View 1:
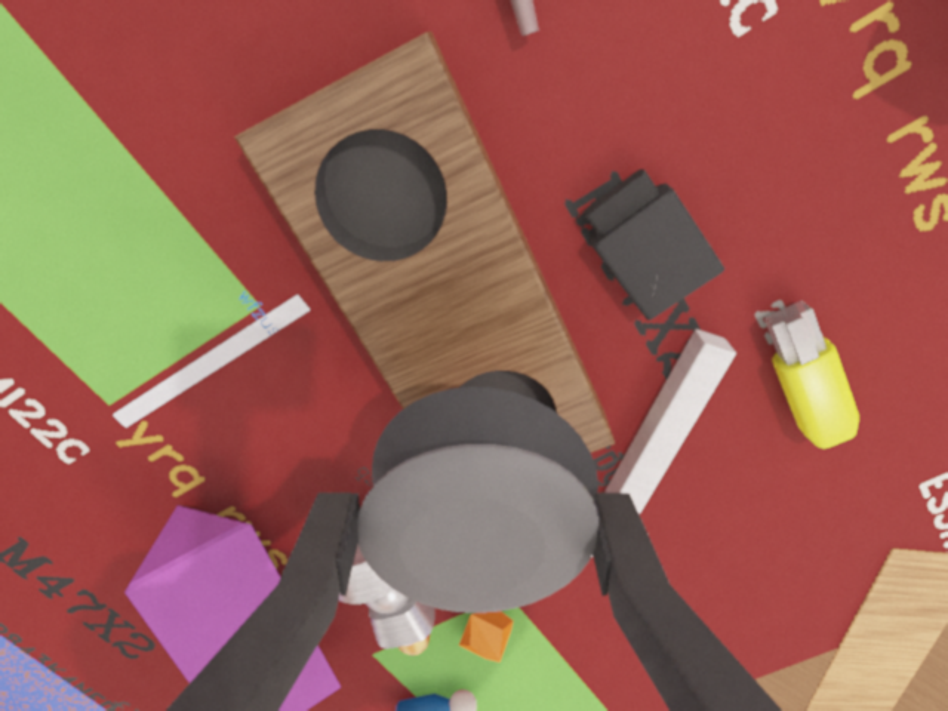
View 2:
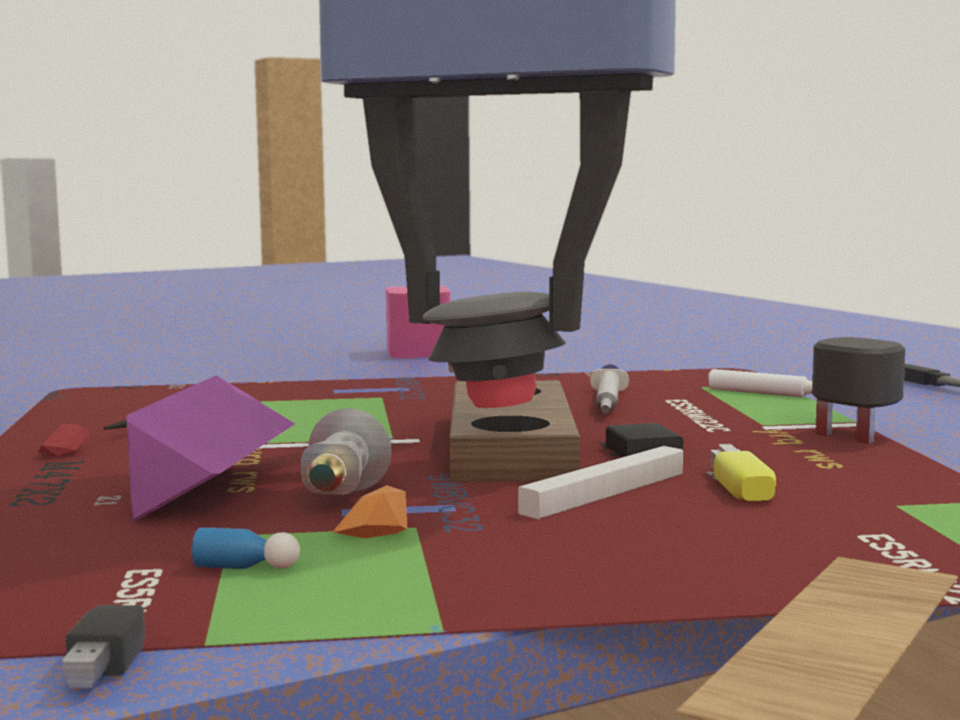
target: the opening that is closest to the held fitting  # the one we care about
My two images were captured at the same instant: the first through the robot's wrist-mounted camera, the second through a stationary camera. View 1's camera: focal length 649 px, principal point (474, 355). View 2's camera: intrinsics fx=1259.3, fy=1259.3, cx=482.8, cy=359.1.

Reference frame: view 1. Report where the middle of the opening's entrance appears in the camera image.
(501, 419)
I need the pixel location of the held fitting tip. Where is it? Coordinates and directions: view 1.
(491, 435)
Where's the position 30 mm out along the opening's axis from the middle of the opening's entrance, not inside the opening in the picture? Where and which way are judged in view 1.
(505, 483)
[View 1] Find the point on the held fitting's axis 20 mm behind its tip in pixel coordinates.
(483, 480)
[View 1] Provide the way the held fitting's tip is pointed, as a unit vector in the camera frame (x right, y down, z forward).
[0.12, -0.46, 0.88]
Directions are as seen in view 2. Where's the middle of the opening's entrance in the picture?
(510, 423)
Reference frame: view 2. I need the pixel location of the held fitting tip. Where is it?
(503, 402)
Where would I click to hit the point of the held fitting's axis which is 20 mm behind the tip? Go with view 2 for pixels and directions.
(497, 355)
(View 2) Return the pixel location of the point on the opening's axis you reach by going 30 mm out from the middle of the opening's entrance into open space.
(510, 352)
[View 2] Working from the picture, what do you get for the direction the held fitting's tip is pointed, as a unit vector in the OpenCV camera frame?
[0.12, 0.99, 0.11]
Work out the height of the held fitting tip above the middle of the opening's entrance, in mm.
8.7
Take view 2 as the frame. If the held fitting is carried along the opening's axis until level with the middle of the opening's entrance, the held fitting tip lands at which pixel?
(503, 422)
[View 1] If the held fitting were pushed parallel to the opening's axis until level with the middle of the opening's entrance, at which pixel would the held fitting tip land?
(490, 419)
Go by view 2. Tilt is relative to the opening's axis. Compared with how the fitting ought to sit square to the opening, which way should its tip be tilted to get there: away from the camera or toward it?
Away from the camera
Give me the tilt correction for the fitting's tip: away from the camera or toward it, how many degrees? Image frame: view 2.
Away from the camera, 2.5°
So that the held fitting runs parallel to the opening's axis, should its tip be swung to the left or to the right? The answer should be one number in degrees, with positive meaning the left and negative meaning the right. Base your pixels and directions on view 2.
6.6
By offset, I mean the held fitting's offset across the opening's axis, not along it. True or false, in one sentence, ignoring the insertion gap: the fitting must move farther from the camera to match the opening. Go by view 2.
False, it must not move farther from the camera.
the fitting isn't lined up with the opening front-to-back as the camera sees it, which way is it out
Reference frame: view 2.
back, away from the camera
